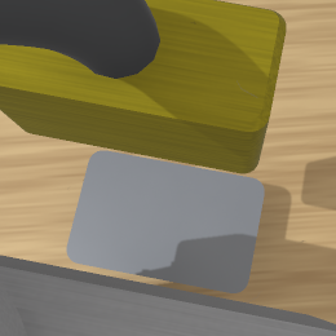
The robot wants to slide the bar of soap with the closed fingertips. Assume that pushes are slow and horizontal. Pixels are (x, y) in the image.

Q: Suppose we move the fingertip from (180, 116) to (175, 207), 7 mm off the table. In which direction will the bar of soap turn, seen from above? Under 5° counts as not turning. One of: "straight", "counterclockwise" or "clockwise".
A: straight
